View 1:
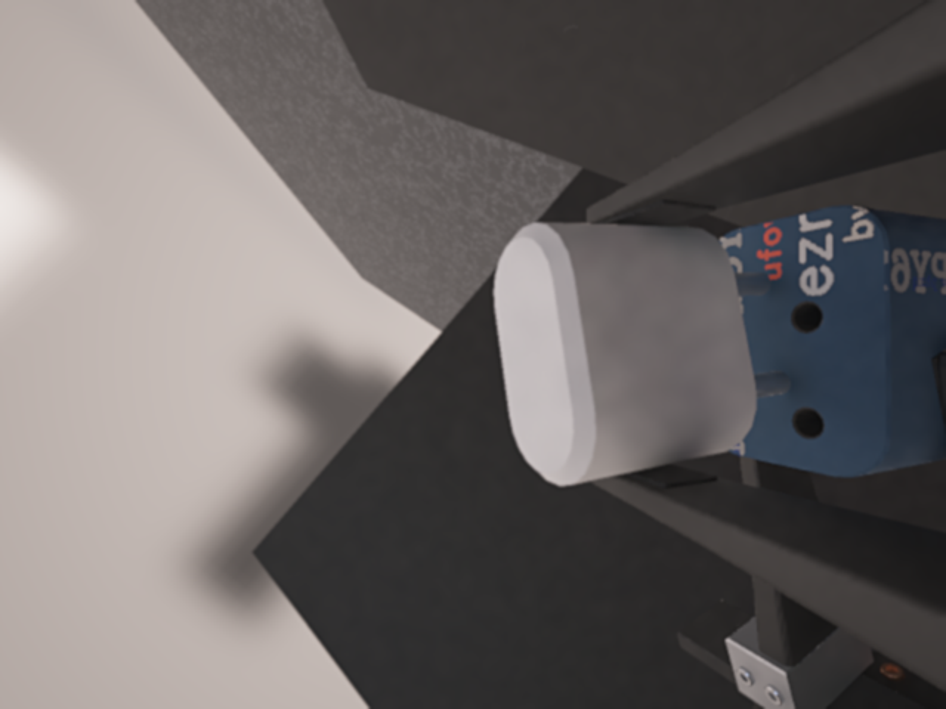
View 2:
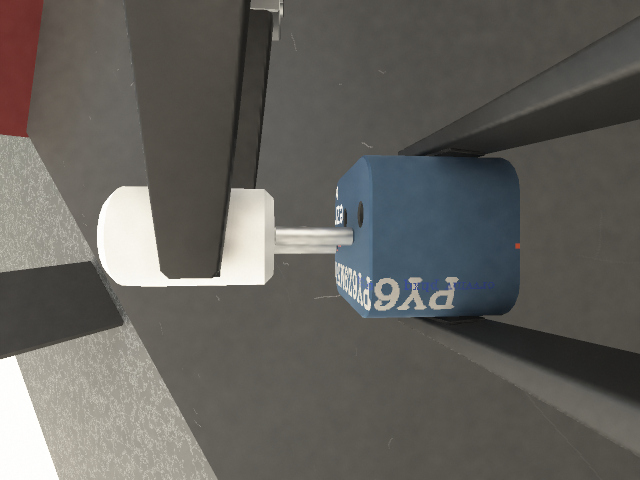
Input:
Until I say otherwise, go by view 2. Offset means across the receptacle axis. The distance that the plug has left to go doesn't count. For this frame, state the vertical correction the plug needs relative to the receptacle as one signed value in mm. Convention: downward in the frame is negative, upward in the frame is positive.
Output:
+6.3 mm

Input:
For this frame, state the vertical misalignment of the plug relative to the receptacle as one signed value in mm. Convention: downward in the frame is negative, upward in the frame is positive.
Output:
-6.3 mm

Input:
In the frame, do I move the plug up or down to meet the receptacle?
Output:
up

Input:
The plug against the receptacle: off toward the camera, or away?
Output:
away

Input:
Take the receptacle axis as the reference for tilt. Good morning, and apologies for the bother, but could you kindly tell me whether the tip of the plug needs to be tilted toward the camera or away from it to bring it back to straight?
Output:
Toward
